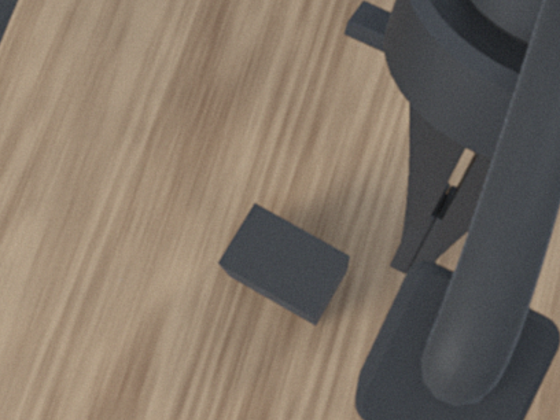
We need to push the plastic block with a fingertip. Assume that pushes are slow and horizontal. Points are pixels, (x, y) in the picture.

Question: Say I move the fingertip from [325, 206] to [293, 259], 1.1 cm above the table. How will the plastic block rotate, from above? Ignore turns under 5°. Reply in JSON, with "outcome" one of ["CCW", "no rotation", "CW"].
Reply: {"outcome": "no rotation"}

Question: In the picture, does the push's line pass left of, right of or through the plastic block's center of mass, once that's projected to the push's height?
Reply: Through it

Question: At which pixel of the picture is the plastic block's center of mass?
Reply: [286, 266]

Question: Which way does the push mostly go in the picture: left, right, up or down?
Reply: down
